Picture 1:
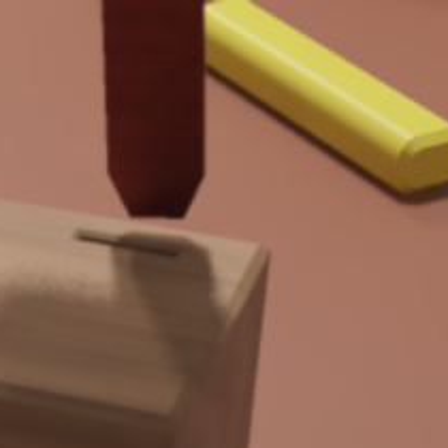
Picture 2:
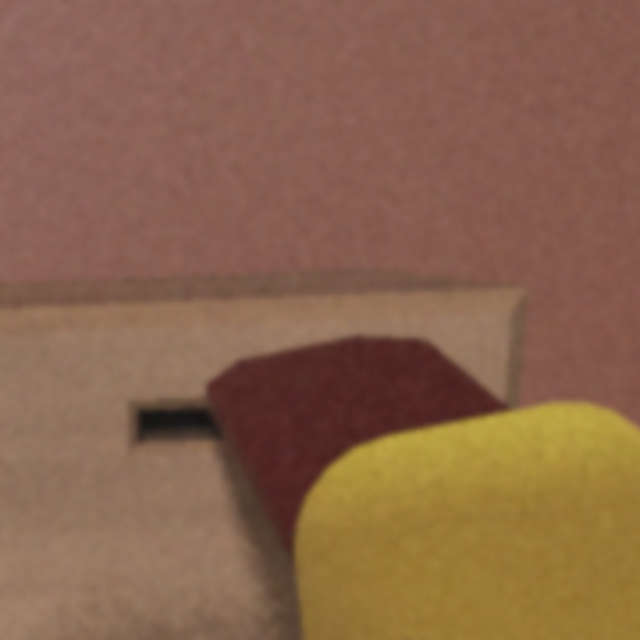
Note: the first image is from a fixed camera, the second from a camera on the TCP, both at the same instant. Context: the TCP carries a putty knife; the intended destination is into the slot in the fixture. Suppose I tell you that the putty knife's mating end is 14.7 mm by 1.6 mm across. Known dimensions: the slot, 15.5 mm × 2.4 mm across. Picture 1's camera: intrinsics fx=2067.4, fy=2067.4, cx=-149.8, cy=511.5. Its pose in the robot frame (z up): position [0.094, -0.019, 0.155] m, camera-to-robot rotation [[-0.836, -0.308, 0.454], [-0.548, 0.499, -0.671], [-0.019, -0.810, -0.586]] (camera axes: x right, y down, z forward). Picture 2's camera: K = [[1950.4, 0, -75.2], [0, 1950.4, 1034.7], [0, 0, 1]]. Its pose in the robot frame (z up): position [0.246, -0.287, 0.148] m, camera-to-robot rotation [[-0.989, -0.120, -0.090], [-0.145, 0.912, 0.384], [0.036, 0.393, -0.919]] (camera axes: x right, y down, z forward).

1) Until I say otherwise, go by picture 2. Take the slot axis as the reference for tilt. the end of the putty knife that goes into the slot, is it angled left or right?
right
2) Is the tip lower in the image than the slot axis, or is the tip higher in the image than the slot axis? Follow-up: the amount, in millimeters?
higher, 5 mm
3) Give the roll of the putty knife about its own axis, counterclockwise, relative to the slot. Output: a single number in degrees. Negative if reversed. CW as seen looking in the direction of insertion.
9
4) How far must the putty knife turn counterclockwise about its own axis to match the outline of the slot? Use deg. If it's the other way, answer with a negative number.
-9
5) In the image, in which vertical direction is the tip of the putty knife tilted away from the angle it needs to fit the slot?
Up
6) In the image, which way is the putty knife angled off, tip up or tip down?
Tip up
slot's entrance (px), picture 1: (127, 242)
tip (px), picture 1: (157, 217)
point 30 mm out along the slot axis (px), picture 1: (139, 59)
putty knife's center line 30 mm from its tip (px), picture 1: (154, 40)
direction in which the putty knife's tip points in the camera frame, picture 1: [0.11, 0.76, 0.64]
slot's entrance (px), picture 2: (245, 423)
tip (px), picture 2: (298, 352)
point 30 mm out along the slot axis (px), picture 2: (341, 477)
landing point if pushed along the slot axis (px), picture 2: (291, 350)
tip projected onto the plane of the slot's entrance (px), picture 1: (156, 232)
